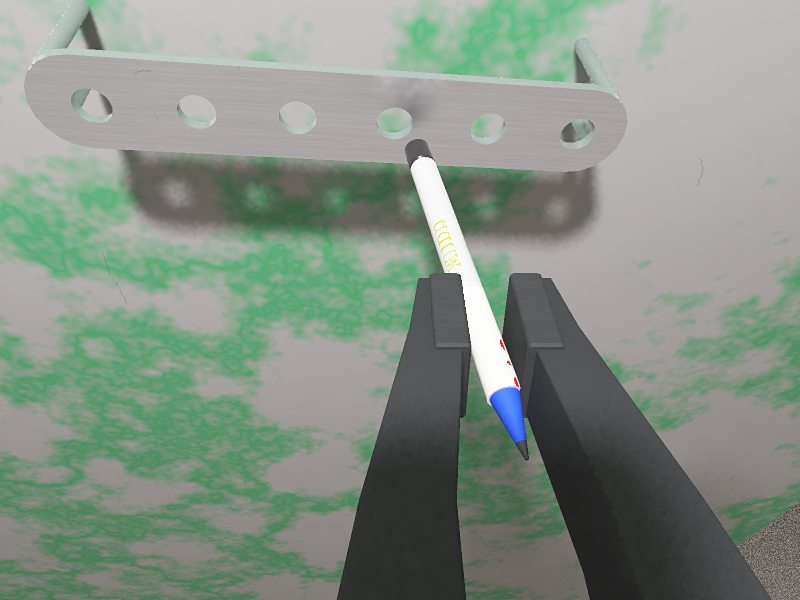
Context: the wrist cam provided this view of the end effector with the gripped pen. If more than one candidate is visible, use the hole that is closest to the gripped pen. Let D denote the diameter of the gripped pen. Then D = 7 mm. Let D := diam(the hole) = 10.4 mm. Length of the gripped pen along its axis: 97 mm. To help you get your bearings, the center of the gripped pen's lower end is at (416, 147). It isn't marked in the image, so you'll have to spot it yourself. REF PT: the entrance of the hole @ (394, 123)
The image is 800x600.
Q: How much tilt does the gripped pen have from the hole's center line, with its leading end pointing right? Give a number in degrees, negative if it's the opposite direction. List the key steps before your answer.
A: Leading end at (416, 147)
50 mm back along its center line: (461, 273)
If it were straight, that would be at (434, 276)
The difference has a component of 27.1 px right
At about 4.42 px/mm, that's 27.1 / 4.42 = 6.1 mm
Its back end leans asin(6.1 / 50) = 7° that way, so its leading end points left
So: -7
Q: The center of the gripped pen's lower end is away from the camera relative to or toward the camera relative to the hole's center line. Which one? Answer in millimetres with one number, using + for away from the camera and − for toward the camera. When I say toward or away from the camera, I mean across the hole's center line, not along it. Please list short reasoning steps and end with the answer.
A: Leading end at (416, 147), hole at (394, 123)
Gap along the axis ≈ 8.7 mm
Pushed straight in, it lands at (413, 130)
Its miss has a component of 8.9 px away from the camera
Scale that way ≈ 3.02 px/mm
Offset = 8.9 / 3.02 = 2.9 mm
So: 2.9
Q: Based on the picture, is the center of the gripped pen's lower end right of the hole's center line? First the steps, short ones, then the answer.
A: Leading end at (416, 147), hole at (394, 123)
Gap along the axis ≈ 8.7 mm
Pushed straight in, it lands at (413, 130)
Its miss has a component of 18.1 px right
Scale that way ≈ 3.48 px/mm
Offset = 18.1 / 3.48 = 5.2 mm
So: Yes
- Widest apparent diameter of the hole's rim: 36 px
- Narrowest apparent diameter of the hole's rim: 31 px
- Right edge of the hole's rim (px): (412, 121)
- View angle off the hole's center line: 33°
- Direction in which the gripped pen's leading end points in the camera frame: [-0.19, -0.74, 0.65]
